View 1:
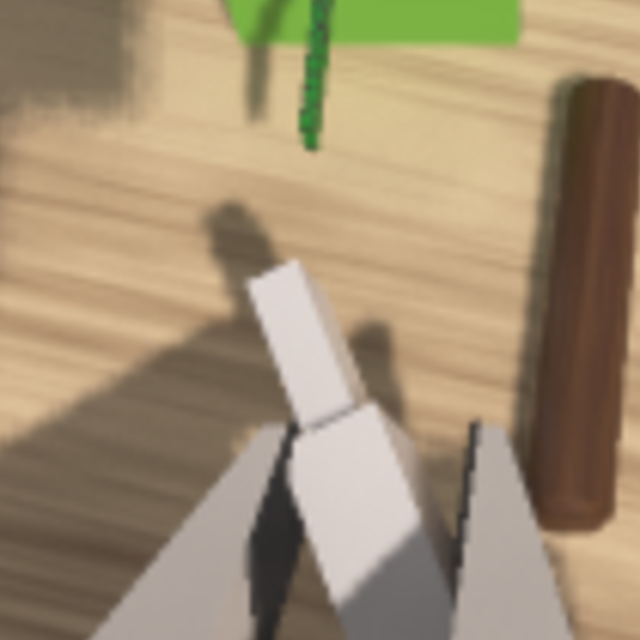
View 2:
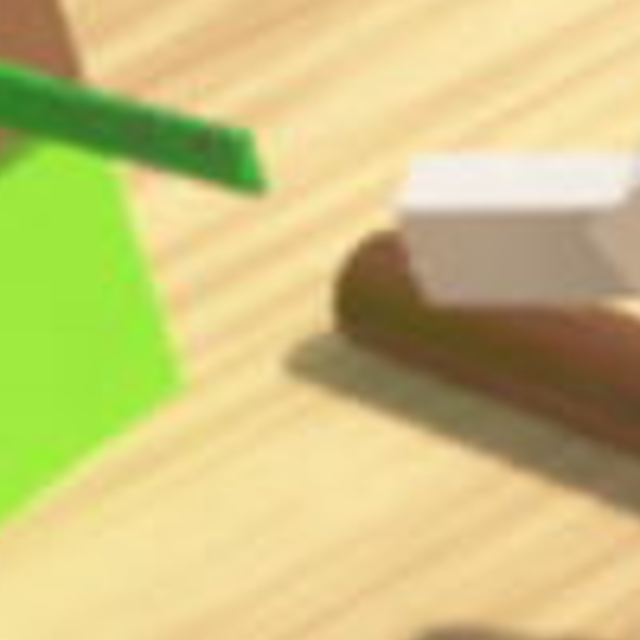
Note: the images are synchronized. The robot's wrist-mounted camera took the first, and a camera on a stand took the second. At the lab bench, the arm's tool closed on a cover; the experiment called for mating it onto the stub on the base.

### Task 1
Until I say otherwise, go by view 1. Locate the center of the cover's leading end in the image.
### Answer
(286, 286)
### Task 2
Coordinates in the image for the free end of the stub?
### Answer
(309, 138)
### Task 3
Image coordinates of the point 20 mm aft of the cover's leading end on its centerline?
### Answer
(343, 433)
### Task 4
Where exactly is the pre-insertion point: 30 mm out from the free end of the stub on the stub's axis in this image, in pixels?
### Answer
(285, 359)
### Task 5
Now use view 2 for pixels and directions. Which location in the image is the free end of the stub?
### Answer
(252, 164)
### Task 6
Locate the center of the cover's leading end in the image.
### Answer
(419, 229)
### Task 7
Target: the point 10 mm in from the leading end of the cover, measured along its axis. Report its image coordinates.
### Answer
(535, 228)
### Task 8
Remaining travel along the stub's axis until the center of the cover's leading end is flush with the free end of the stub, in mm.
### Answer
20.0 mm
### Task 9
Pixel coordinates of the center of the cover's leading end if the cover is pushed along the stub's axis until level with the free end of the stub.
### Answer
(247, 182)
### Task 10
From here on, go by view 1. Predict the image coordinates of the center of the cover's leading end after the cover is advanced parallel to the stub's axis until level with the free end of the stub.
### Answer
(302, 143)
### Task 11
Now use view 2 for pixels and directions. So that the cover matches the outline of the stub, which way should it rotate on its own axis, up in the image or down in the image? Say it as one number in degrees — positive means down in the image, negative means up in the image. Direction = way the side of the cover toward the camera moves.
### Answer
-11
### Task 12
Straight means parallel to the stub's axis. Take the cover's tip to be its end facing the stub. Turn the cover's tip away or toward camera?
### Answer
away
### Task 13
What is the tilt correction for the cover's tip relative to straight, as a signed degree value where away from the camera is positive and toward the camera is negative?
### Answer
+19°
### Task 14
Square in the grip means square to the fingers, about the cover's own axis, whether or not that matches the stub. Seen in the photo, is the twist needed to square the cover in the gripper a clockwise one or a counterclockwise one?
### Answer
It's a clockwise twist.
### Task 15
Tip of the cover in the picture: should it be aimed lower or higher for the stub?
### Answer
higher
